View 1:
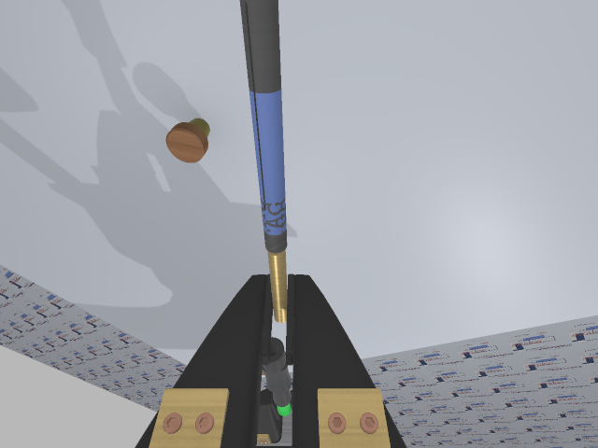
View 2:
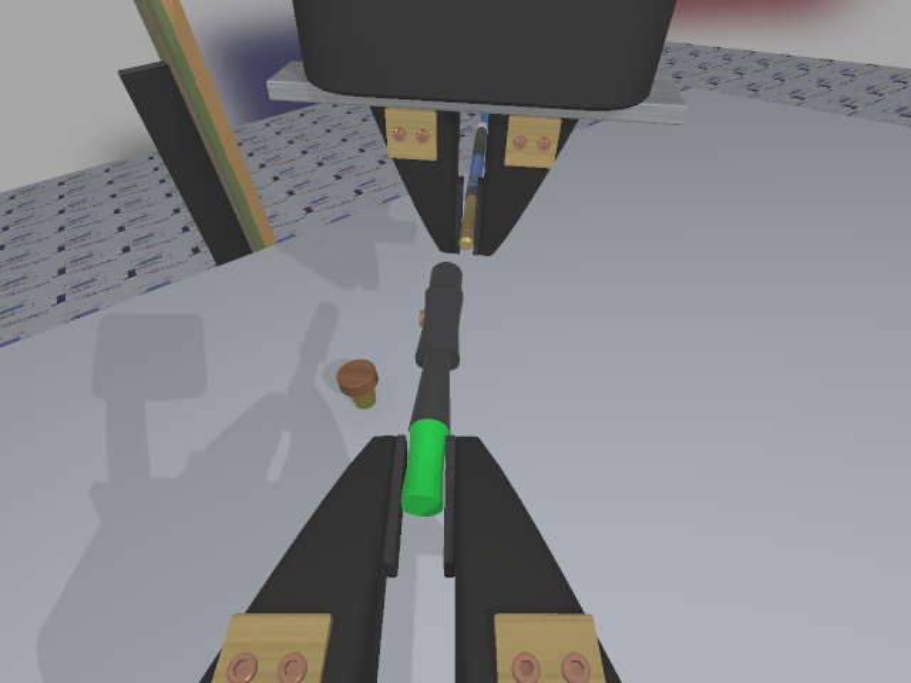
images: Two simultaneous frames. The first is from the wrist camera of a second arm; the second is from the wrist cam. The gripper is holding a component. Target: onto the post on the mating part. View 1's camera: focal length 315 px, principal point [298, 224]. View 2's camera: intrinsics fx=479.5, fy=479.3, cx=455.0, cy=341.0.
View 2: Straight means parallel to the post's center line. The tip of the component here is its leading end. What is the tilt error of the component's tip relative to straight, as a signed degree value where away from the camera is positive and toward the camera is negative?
-3°
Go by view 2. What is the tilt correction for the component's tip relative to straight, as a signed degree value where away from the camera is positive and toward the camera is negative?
+3°
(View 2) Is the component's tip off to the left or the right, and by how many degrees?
The left, 2°
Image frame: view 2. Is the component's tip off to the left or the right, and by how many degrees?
The left, 2°
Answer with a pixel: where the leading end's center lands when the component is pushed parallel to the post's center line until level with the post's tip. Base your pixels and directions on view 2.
[452, 241]
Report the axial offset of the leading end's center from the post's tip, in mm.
23.7 mm
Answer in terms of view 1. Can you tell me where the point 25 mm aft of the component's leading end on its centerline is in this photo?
[276, 370]
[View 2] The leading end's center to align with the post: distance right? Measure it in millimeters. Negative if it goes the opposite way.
5.4
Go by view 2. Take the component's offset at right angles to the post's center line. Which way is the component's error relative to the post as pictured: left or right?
Left
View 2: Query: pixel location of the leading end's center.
[446, 274]
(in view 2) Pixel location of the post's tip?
[465, 245]
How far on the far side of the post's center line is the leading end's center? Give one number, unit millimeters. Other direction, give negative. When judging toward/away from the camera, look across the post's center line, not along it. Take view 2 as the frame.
-0.7
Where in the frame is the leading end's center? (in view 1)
[271, 349]
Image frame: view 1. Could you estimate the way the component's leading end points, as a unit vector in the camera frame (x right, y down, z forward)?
[-0.04, -0.70, -0.71]
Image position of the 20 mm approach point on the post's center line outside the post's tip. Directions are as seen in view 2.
[462, 272]
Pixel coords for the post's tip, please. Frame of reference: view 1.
[281, 318]
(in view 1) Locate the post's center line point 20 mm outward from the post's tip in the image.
[283, 342]
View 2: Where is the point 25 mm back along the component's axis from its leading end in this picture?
[441, 320]
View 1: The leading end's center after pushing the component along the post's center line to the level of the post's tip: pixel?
[267, 320]
